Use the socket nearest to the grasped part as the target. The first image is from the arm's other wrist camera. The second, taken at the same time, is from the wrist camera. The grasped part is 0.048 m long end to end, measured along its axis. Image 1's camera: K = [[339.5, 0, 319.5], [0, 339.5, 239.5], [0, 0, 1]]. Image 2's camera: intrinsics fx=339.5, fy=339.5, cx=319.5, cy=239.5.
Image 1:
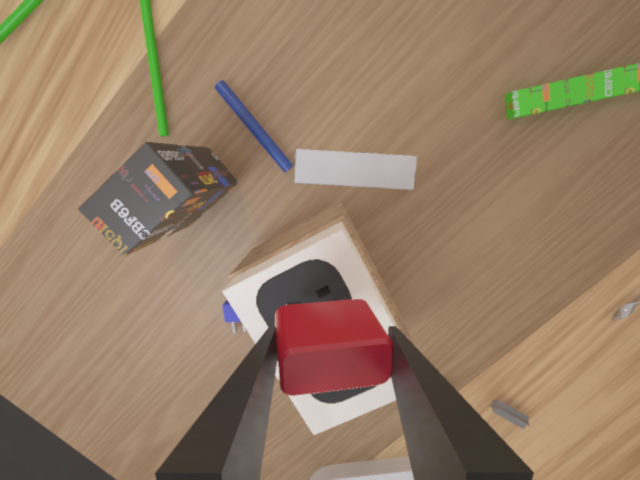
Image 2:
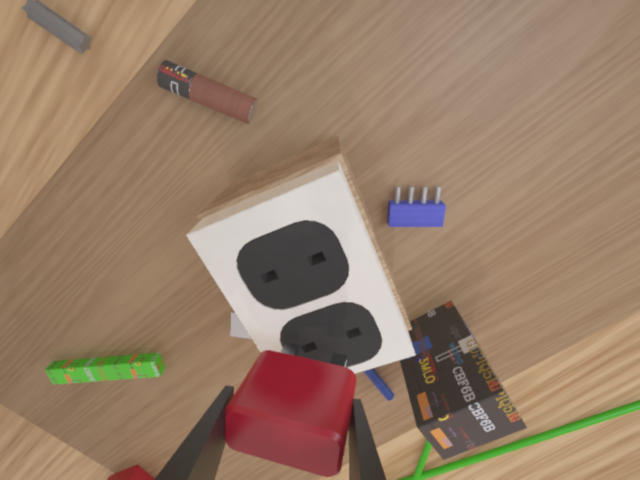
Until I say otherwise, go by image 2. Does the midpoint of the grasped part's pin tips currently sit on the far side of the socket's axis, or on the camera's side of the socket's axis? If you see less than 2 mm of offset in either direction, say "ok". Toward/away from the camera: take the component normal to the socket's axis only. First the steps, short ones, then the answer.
Image 2: tip at x=315, y=351, socket at x=330, y=340
Image 1: tip at x=316, y=302, socket at x=303, y=301
Let g be the gap along the axis, d the offset away from image 2's camera, and s the offset to the right in image 2
s ≈ -6.7 mm
In image 2 it looks 4.7 mm out along the axis: 0.64 g + 0.76 d + 0.02 s = 4.7
In image 1 it looks -0.6 mm out along the axis: 0.41 g - 0.88 d + 0.24 s = -0.6
Solving: g = 5.7 mm, d = 1.5 mm
Final answer: ok
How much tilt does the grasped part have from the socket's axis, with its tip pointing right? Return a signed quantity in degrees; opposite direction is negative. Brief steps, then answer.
Tip at x=315, y=351
30 mm back along its center line: x=296, y=401
If it were straight, that would be at x=312, y=408
The difference has a component of 16.4 px left
At about 2.72 px/mm, that's 16.4 / 2.72 = 6.0 mm
Its tail end leans asin(6.0 / 30) = 12° that way, so its tip points right
Final answer: 12
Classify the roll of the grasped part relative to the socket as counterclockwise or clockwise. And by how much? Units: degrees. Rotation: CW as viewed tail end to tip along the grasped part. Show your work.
Across its tip, its midline runs from x=285, y=344 to x=347, y=358
Matched to the socket, that would run from x=288, y=357 to x=345, y=345
So it's rolled about 28° clockwise
Final answer: clockwise, 28°
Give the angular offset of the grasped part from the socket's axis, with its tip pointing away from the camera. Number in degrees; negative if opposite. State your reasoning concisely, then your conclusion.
Tip at x=315, y=351
30 mm back along its center line: x=296, y=401
If it were straight, that would be at x=312, y=408
The difference has a component of 5.0 px towards the camera
At about 1.96 px/mm, that's 5.0 / 1.96 = 2.6 mm
Its tail end leans asin(2.6 / 30) = 5° that way, so its tip points away from the camera
Final answer: 5
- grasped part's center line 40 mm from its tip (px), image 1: x=333, y=354
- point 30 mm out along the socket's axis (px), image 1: x=297, y=331
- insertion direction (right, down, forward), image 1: [0.04, -0.23, 0.97]
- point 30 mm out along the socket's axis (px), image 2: x=331, y=393
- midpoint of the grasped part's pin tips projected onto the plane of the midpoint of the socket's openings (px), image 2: x=316, y=342
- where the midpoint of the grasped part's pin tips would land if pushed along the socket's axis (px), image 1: x=316, y=298
